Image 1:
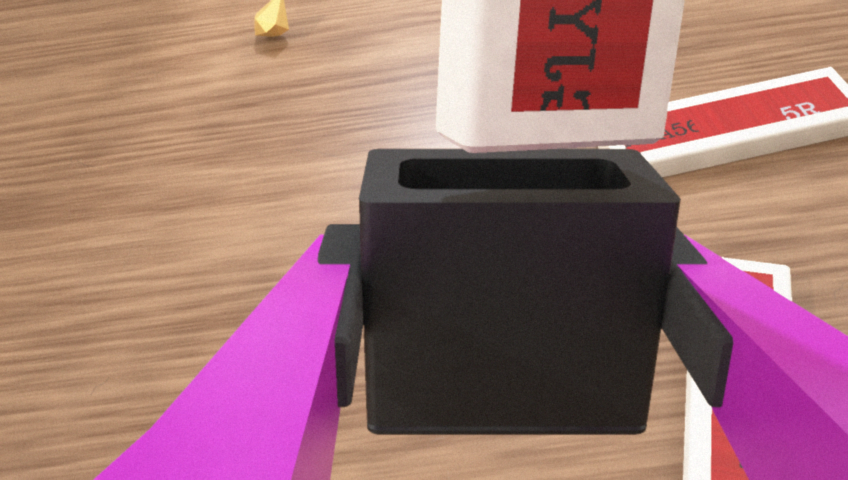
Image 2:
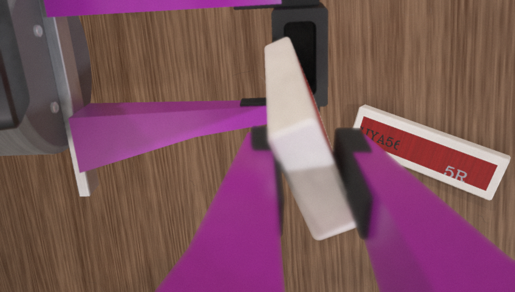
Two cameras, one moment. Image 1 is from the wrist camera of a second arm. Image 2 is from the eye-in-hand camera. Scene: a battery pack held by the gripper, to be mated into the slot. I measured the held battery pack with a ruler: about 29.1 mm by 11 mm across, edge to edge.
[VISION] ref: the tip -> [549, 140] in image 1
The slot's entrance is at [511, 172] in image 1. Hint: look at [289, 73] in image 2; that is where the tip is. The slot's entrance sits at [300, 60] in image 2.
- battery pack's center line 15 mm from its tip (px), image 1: [562, 21]
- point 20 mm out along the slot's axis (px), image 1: [518, 26]
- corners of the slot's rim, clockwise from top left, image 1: [399, 158], [612, 158], [635, 189], [397, 189]
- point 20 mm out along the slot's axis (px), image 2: [301, 69]
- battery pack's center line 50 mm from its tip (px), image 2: [298, 113]
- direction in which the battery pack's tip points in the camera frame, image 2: [0.01, -0.40, 0.92]
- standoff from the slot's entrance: 6 mm
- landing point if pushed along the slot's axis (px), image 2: [289, 70]
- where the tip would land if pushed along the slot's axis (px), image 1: [546, 184]

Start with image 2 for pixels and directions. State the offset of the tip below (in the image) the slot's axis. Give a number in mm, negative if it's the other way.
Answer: 5

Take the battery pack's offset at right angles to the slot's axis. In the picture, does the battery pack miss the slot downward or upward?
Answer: It misses downward in the picture.

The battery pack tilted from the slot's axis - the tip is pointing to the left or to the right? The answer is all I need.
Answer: left

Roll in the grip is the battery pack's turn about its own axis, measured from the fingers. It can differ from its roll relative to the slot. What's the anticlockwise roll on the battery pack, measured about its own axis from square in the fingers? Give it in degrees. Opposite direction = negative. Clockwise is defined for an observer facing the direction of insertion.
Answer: 25

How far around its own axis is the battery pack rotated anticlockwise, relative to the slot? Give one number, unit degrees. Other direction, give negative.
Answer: 21

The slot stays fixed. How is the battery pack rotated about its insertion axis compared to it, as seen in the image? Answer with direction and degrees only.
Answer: counterclockwise 21 degrees

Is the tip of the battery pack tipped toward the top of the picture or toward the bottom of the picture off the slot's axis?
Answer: up

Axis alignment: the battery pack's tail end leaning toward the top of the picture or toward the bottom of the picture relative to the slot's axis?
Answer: down

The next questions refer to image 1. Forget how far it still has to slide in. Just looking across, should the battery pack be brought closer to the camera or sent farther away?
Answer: farther away
